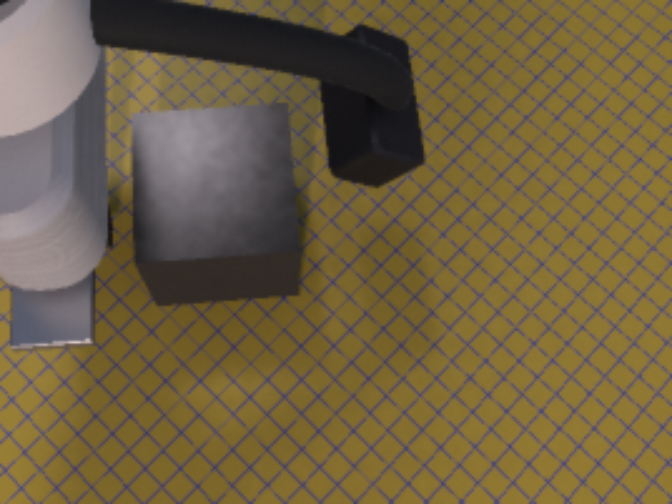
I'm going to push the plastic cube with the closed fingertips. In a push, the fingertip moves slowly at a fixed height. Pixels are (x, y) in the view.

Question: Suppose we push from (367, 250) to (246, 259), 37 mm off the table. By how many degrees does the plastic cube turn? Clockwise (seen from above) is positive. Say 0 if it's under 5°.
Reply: 17

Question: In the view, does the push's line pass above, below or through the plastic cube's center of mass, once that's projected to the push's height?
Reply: Below it
